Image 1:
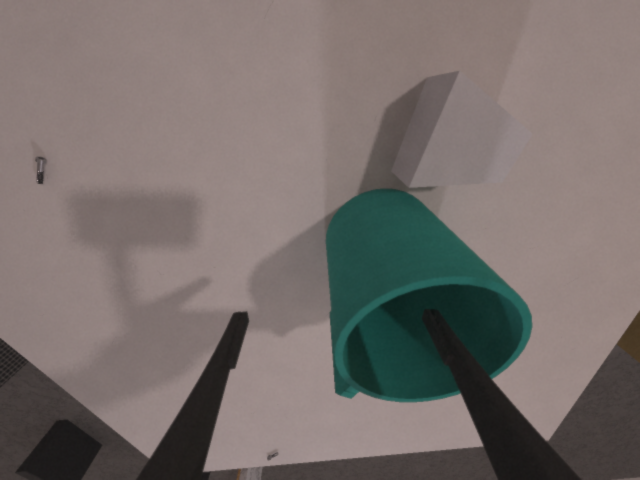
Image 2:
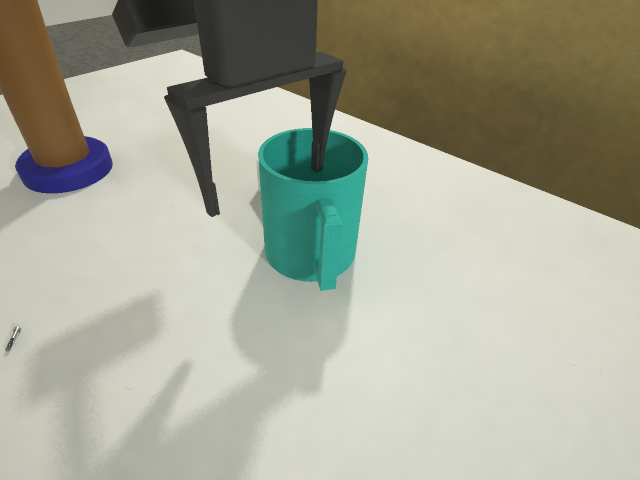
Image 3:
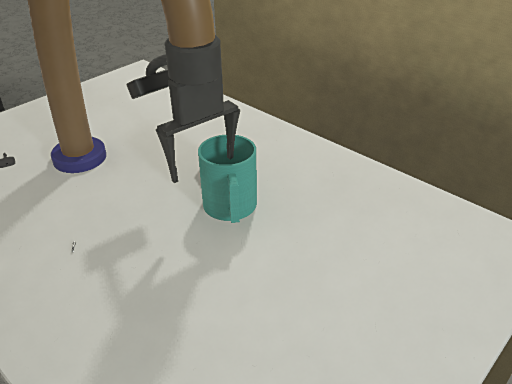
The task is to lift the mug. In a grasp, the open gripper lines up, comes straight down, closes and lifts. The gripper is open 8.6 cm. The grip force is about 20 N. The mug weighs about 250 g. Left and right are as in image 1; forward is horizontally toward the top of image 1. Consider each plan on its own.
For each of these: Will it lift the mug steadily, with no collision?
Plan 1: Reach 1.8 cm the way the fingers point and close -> Yes
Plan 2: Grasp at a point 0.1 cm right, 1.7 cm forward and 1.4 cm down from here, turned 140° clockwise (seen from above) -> No
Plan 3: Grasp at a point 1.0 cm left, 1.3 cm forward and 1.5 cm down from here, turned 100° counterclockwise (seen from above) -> No
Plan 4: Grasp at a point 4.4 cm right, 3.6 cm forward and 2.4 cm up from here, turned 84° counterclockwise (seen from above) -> No
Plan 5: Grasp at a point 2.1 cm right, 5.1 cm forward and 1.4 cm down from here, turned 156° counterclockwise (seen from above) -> No
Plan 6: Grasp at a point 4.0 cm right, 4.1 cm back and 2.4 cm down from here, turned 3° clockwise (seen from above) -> Yes
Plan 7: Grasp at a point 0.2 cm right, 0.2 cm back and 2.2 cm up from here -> No
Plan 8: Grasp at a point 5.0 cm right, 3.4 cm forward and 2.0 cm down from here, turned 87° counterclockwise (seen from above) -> Yes
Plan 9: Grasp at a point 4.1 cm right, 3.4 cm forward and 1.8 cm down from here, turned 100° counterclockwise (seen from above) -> Yes
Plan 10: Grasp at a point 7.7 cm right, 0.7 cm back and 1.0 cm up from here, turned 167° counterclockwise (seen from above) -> Yes
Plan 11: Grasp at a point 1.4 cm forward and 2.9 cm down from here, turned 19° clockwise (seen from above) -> Yes
